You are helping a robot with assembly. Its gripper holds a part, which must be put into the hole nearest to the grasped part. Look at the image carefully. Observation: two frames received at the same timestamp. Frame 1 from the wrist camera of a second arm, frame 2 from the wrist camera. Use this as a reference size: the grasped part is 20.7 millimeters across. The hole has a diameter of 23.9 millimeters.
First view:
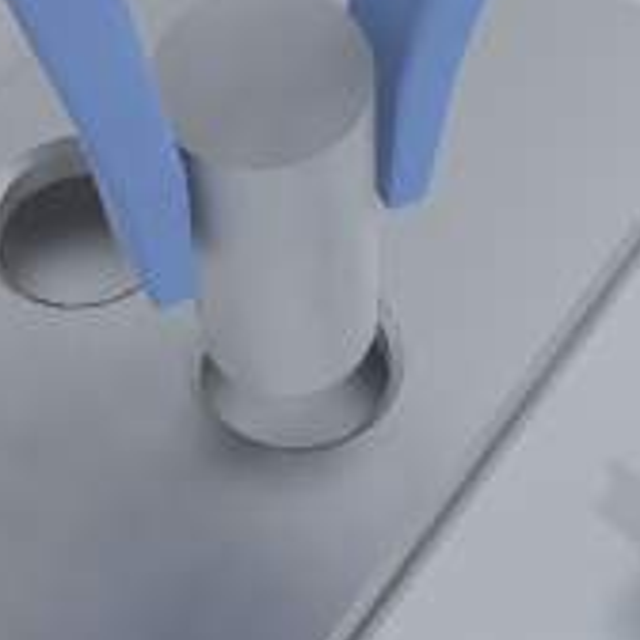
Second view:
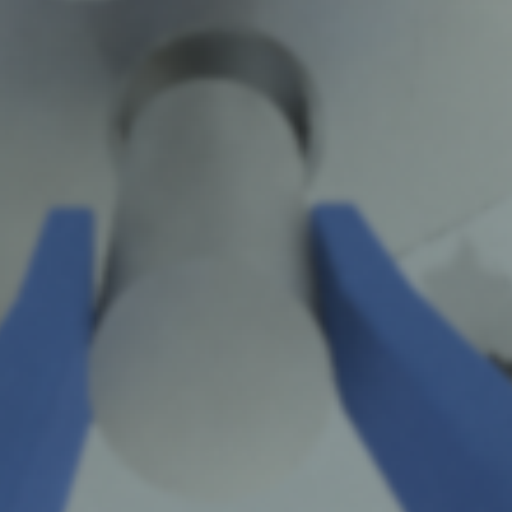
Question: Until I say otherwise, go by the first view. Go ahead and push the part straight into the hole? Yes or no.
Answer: No. Swing the part's rear end 3° to the right and 4° away from the viewer, pivoting on its tip. Move the part 1.1 mm away from the viewer. Then push it straight in.
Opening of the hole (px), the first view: [294, 353]
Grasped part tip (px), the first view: [287, 314]
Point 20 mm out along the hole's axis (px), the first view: [295, 267]
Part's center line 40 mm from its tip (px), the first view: [266, 127]
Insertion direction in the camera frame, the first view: [0.03, 0.55, 0.84]
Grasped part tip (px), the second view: [211, 167]
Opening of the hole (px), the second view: [215, 131]
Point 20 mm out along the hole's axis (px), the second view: [228, 188]
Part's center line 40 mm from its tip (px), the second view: [209, 330]
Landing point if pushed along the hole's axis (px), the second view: [205, 136]
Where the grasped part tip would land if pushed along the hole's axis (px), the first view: [287, 361]
